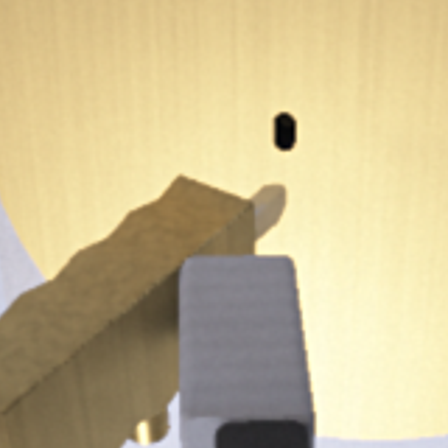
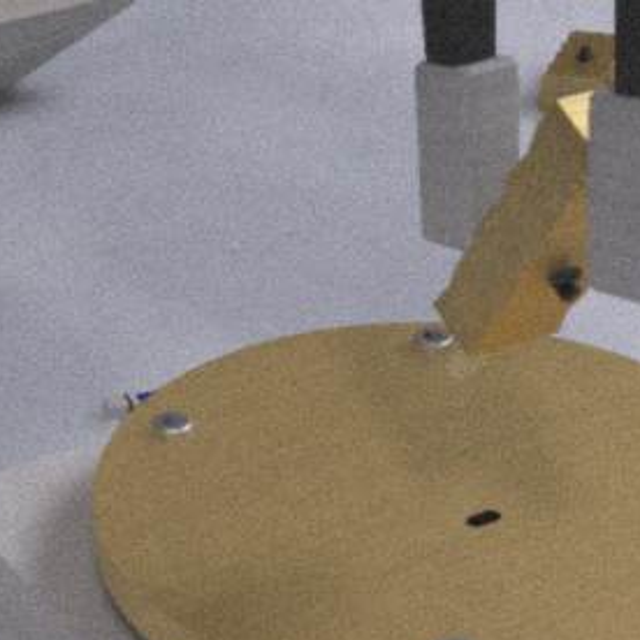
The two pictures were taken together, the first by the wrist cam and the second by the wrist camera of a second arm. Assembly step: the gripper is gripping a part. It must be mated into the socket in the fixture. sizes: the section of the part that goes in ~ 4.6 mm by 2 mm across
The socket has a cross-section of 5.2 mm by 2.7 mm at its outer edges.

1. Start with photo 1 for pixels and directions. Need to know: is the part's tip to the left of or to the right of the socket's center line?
right

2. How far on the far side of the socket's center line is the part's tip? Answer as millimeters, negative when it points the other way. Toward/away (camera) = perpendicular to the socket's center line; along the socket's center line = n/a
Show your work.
Photo 1: tip at (281, 195), socket at (284, 132)
Photo 2: tip at (460, 374), socket at (483, 518)
Let g be the gap along the axis, d the offset away from photo 1's camera, and s the offset to the right in photo 1
s ≈ 1.1 mm
In photo 1 it looks 6.1 mm out along the axis: 0.49 g + 0.87 d - 0.01 s = 6.1
In photo 2 it looks 16.9 mm out along the axis: 0.84 g + 0.29 d + 0.46 s = 16.9
Solving: g = 21.2 mm, d = -4.9 mm
Answer: -4.9

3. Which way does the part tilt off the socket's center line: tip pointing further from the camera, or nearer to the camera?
nearer

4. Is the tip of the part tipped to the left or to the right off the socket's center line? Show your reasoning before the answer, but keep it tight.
Tip at (281, 195)
30 mm back along its center line: (77, 369)
If it were straight, that would be at (238, 401)
The difference has a component of 167.9 px to the left
At about 12.83 px/mm, that's 167.9 / 12.83 = 13.1 mm
Its tail end leans asin(13.1 / 30) = 26° that way, so its tip points to the right
Answer: right
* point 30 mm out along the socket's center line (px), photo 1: (250, 285)
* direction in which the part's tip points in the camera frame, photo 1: [0.53, -0.40, 0.75]
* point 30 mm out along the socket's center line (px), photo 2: (508, 304)
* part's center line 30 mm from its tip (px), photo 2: (572, 197)
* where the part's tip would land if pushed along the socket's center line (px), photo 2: (445, 522)
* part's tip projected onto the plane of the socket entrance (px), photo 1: (302, 96)

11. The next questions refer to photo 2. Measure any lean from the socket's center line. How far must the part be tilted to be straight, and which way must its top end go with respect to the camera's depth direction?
19 degrees, top end away from the camera
